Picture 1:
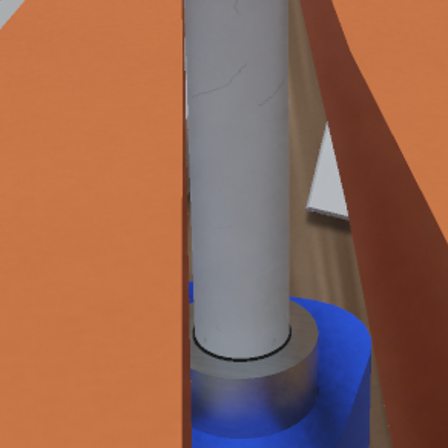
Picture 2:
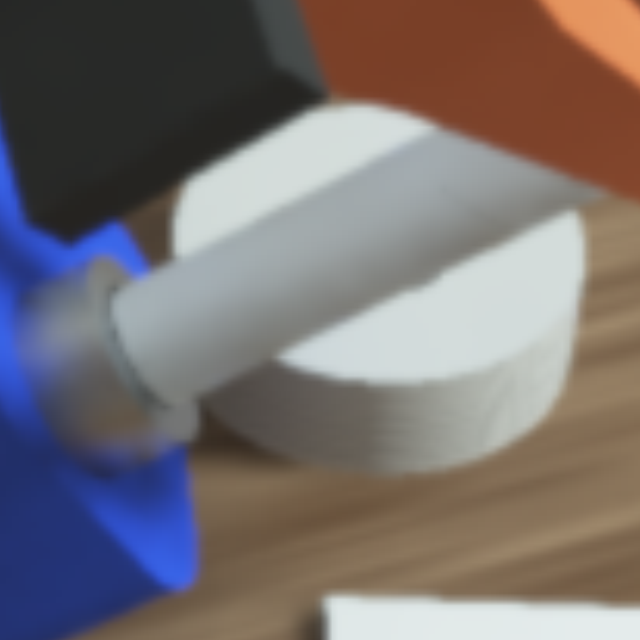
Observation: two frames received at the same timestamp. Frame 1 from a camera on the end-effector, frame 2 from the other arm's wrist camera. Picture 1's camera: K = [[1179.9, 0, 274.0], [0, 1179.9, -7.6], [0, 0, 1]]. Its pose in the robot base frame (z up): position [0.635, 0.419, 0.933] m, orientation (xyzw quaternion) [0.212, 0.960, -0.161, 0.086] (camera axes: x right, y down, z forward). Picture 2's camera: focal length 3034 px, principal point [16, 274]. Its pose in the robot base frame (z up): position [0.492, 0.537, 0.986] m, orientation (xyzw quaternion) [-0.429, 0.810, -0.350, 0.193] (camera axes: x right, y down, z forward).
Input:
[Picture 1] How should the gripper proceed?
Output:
It's lined up and straight, so push it straight in.
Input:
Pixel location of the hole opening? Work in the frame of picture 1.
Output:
[242, 332]
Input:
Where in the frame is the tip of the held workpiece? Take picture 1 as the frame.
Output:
[242, 329]
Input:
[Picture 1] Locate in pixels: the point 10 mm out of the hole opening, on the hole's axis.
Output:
[241, 271]
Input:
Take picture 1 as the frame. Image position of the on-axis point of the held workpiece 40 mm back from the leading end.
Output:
[237, 72]
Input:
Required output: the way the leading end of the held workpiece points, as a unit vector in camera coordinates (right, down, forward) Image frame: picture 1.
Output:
[0.01, 0.95, 0.31]
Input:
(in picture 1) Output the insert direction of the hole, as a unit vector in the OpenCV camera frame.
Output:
[0.01, 0.95, 0.30]
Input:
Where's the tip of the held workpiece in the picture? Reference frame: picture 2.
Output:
[147, 347]
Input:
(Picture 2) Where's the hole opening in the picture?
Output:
[144, 347]
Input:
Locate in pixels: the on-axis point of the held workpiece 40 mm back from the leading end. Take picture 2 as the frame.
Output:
[480, 180]
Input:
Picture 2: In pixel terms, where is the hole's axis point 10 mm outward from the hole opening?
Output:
[225, 307]
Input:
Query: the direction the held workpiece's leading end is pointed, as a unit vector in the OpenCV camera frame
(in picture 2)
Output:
[-0.83, 0.43, 0.35]
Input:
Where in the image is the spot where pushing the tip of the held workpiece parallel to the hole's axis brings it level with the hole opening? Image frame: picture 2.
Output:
[145, 348]
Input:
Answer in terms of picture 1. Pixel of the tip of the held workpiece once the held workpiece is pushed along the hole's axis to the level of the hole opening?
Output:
[242, 331]
